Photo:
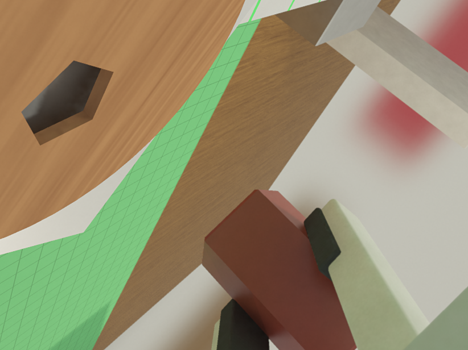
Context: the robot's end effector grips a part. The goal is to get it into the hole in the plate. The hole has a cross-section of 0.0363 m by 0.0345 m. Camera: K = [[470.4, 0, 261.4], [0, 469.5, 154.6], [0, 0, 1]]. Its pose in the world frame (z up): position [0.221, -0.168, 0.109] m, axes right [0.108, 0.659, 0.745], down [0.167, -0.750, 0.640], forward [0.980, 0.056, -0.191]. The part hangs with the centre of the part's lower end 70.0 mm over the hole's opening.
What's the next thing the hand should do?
Swing the part's back end 4° toward the top of the picture and 5° to the far side, pivoting on its leading end. Turn it 3° counterclockwise, as seen from its back end. Move the part 7.9 mm toward the bottom of the picture and 1.2 mm to the near side. Then push it straight in.
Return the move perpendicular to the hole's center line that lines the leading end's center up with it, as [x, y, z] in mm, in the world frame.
[-2.1, -7.8, 0.0]
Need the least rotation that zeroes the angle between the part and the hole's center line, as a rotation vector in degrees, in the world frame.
[-3, 5, 0]
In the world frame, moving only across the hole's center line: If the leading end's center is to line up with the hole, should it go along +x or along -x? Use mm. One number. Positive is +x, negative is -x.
-2.1
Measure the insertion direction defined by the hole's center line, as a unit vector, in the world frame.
[0.00, 0.00, -1.00]
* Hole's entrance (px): (70, 102)
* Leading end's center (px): (236, 221)
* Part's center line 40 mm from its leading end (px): (328, 317)
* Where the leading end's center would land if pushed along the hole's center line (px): (88, 87)
